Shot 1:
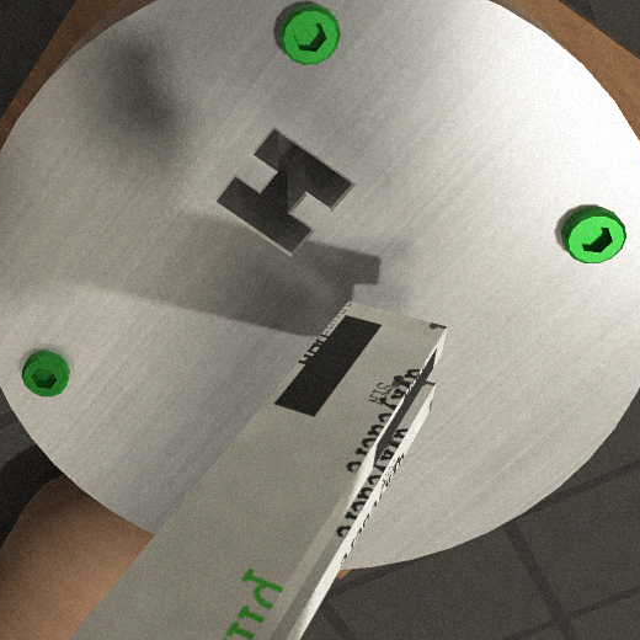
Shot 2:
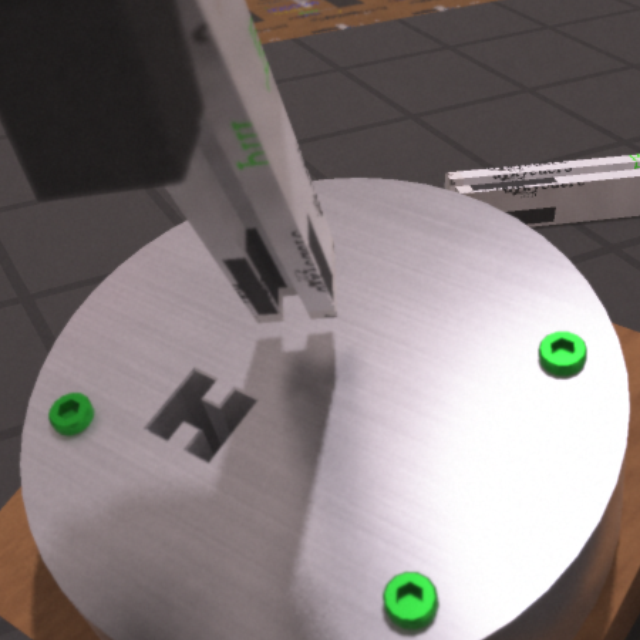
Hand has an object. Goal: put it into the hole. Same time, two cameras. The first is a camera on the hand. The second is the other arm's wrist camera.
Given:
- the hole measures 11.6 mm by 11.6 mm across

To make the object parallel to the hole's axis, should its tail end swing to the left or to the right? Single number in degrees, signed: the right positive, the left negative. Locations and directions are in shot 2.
6

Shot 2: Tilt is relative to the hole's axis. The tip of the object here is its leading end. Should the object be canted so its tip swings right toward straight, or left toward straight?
Left

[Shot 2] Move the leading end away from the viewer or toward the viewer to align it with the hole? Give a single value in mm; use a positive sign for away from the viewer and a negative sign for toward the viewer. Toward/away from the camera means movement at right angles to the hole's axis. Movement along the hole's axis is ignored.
-7.9

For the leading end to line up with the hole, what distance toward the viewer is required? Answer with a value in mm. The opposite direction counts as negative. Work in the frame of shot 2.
7.9

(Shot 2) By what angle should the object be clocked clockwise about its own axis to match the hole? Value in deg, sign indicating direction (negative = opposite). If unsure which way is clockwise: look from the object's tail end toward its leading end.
32

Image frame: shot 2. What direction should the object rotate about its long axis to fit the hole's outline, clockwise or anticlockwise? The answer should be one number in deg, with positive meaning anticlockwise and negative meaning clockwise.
-32

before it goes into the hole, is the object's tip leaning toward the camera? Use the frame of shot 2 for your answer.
no

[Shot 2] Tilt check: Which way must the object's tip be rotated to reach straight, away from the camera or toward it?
The tip must be rotated 21° toward the camera.

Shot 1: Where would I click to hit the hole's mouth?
(282, 193)

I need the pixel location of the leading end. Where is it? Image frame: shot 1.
(389, 355)

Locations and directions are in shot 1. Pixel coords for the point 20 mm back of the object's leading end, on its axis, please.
(331, 440)

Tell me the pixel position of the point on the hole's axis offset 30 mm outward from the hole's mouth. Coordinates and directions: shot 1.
(281, 304)

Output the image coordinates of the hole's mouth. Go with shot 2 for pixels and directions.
(201, 413)

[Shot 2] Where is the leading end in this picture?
(296, 282)

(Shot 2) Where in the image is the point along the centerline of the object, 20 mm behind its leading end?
(268, 228)

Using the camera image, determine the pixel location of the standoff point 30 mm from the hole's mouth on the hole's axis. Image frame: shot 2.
(139, 275)

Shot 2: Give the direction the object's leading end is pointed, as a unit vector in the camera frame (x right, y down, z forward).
[0.20, 0.34, 0.92]

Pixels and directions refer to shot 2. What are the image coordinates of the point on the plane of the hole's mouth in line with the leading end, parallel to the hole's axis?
(309, 328)

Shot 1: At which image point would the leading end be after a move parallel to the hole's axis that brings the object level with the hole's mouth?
(382, 314)
